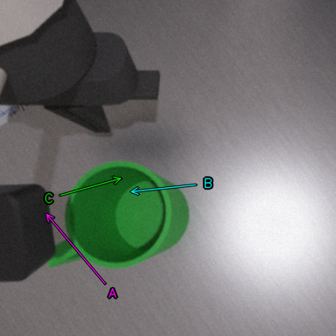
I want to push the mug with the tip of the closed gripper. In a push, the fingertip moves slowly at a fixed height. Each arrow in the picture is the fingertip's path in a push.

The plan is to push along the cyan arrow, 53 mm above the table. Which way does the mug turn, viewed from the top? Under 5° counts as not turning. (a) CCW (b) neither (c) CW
a
